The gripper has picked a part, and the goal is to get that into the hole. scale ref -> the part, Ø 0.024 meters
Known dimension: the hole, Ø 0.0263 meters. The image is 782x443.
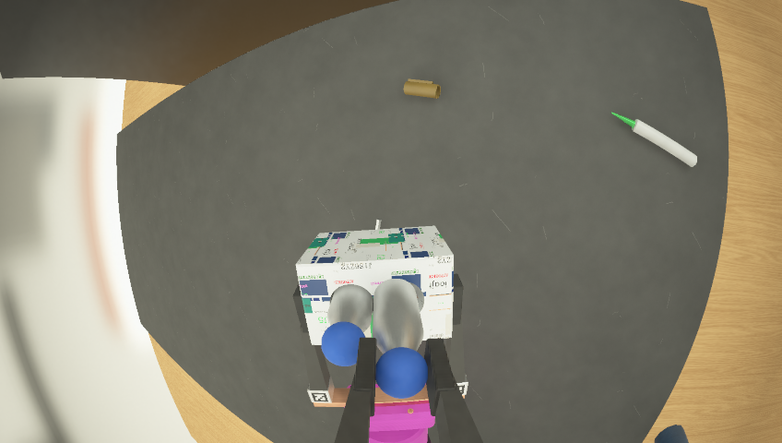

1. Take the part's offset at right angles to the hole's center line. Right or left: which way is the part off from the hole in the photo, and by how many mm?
Left, 3.6 mm
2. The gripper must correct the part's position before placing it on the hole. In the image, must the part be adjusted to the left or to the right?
To the right
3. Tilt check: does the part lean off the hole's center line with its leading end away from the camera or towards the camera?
towards
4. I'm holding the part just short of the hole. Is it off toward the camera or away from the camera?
It's off toward the camera.
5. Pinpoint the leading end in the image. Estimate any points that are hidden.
(394, 296)
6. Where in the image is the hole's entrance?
(401, 301)
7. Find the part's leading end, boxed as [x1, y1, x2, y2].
[374, 278, 415, 312]
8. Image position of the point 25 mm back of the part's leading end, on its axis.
(397, 323)
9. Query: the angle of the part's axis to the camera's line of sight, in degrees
33
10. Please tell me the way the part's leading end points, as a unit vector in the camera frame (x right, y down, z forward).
[-0.03, -0.31, 0.95]
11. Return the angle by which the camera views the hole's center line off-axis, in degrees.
29
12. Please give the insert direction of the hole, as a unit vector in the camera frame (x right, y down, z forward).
[-0.02, -0.23, 0.97]
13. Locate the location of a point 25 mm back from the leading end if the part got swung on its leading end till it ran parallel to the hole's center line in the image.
(396, 319)
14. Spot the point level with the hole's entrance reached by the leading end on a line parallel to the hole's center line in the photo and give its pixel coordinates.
(394, 294)
